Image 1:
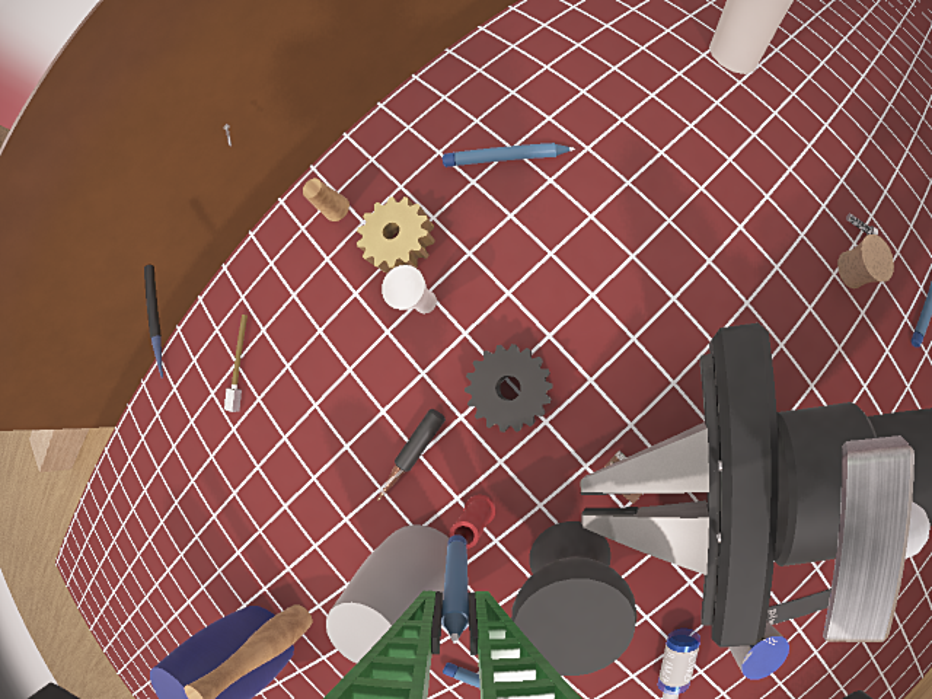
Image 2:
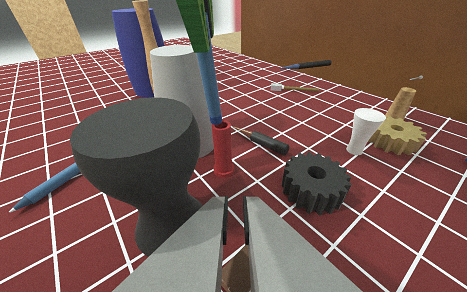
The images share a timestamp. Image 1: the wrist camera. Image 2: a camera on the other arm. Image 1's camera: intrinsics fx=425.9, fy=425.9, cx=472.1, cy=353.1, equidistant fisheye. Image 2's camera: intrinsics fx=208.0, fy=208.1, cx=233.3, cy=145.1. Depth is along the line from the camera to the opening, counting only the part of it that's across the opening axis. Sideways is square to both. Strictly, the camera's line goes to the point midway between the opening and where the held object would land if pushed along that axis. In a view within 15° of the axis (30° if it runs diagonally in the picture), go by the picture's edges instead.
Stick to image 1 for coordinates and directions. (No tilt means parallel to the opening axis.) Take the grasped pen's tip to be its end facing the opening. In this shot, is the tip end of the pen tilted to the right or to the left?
It's tilted to the left.
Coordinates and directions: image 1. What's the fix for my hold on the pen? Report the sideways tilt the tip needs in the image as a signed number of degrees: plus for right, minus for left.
11°
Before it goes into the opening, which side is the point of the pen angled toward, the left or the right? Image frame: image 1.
It's angled toward the left.
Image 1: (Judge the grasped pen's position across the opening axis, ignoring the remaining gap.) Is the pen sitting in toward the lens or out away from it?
out
